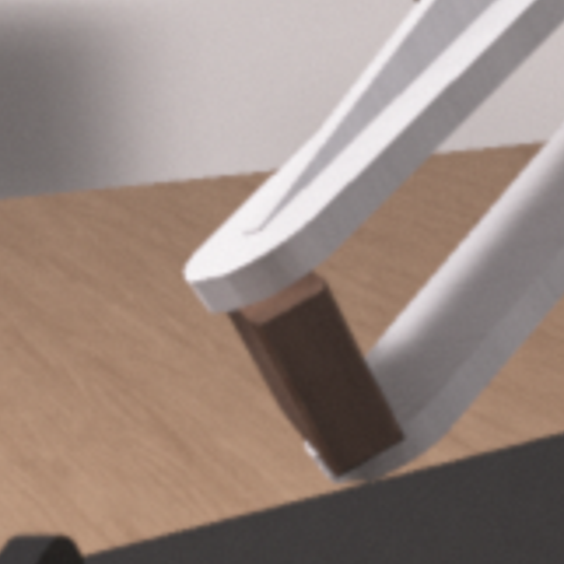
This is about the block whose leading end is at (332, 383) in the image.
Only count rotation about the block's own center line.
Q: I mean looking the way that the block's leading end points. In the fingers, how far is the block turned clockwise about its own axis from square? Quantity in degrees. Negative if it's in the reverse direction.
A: -6
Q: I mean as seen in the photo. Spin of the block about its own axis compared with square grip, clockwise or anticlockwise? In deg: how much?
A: clockwise, 6°
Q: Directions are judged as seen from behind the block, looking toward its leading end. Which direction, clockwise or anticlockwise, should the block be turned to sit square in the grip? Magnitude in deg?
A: clockwise, 6°
